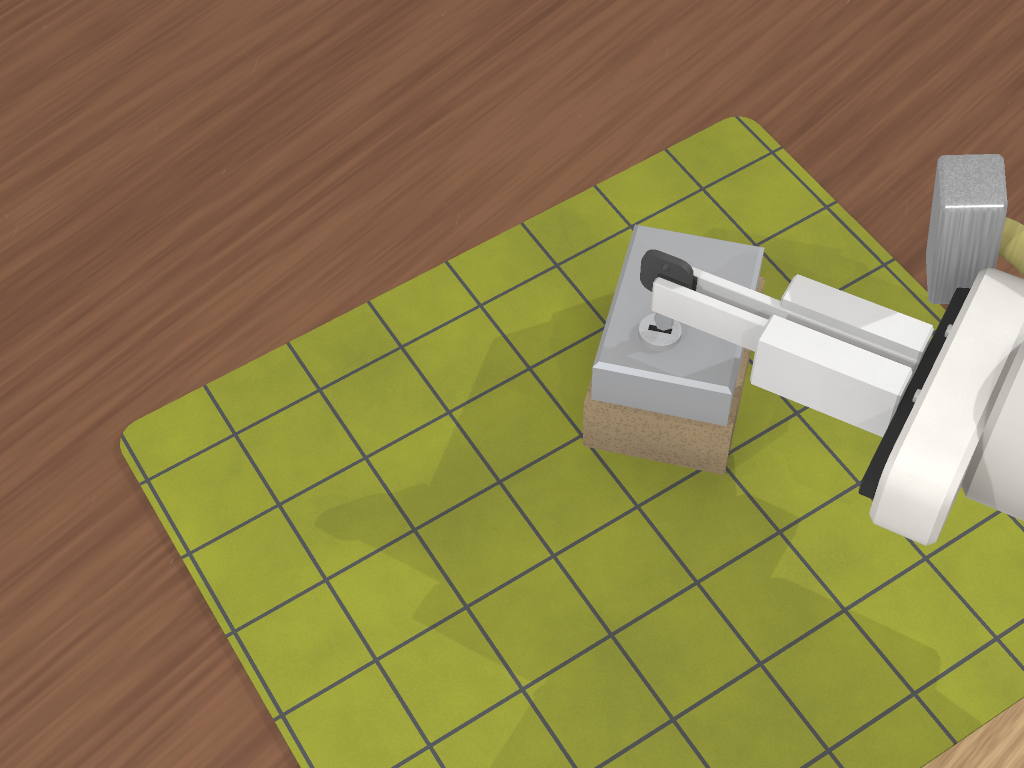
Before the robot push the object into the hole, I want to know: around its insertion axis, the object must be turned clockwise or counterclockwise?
Counterclockwise
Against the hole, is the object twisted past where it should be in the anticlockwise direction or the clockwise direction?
clockwise
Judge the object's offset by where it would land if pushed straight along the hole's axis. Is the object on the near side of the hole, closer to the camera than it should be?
Yes
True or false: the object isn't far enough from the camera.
True
